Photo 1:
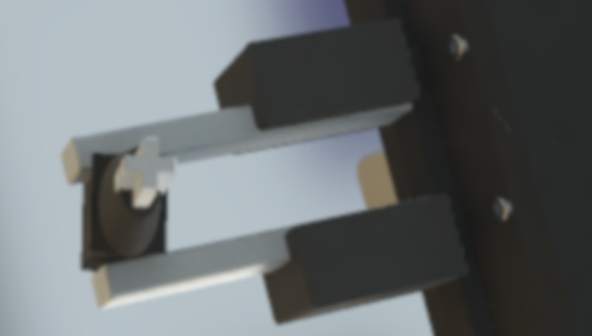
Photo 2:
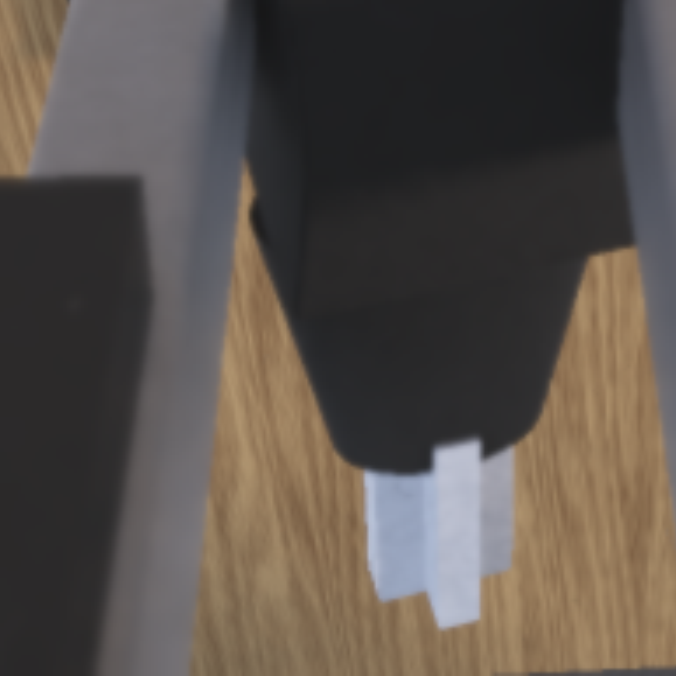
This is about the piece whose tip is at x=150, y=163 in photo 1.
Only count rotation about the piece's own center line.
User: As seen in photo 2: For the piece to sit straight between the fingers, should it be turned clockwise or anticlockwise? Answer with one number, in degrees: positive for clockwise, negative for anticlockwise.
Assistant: +15.0
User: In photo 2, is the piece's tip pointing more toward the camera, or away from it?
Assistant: Away
